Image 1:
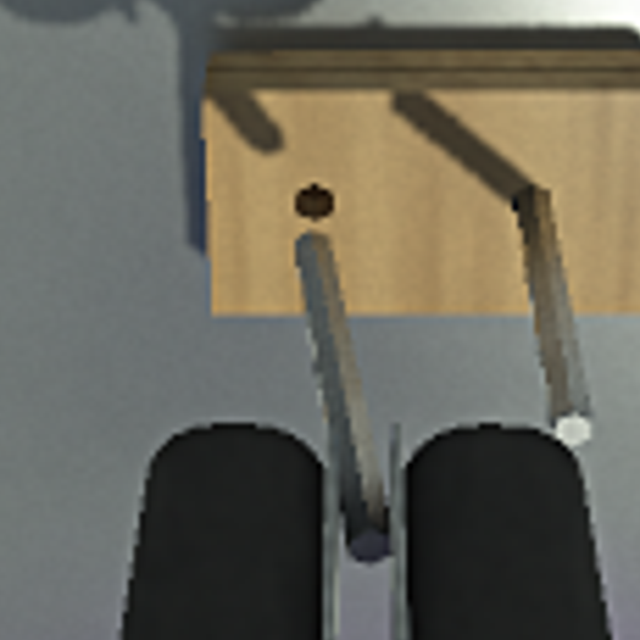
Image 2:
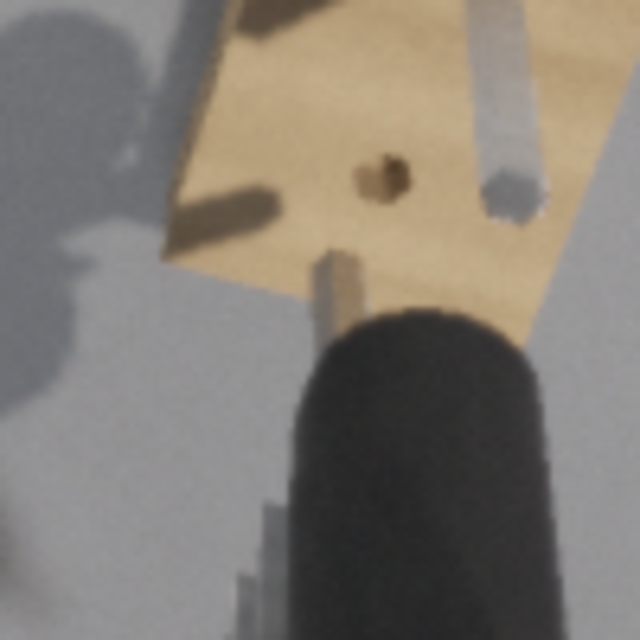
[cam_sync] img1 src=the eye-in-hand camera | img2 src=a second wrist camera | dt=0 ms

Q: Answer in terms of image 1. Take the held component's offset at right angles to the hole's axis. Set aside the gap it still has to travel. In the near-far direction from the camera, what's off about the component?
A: It's too near the camera.

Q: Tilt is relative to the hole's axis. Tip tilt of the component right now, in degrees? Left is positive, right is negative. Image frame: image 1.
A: +8°

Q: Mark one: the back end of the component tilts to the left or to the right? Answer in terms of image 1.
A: right
